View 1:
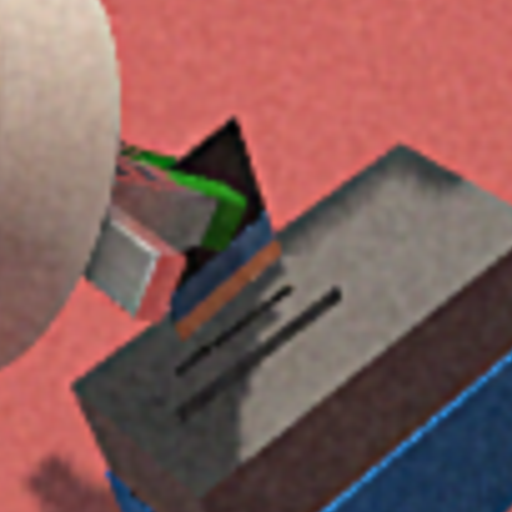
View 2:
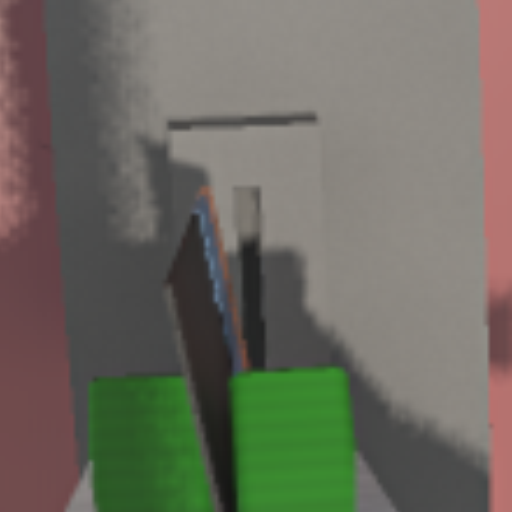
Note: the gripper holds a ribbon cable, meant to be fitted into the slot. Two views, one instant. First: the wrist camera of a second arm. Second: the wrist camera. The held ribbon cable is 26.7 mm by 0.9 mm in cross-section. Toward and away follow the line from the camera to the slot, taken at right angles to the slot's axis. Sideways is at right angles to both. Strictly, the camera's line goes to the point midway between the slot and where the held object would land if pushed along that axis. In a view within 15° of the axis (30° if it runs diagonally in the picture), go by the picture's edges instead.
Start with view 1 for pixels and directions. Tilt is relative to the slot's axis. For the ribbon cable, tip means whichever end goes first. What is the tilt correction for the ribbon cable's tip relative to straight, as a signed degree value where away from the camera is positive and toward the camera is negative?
+6°

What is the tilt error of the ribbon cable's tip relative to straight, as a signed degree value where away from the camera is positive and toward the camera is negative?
-6°

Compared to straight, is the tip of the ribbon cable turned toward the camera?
Yes

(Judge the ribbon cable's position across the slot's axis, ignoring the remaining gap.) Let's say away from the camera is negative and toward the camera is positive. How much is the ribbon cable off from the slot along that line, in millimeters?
-2.7 mm

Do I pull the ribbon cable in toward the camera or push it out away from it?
Pull it in toward the camera, 2.7 mm.

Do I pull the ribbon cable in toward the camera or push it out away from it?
Pull it in toward the camera, 2.7 mm.

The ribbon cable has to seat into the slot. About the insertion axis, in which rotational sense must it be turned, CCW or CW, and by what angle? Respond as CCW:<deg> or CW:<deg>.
CW:8

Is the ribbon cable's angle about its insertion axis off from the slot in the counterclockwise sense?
Yes.

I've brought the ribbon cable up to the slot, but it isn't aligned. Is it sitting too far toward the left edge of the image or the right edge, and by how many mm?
The right edge, 1.3 mm

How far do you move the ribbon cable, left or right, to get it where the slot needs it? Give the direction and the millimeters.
1.3 mm left

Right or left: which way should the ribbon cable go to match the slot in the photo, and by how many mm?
Left, 1.3 mm

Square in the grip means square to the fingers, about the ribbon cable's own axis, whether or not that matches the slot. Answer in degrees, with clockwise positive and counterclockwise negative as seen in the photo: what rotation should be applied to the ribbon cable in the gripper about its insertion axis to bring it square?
+8°
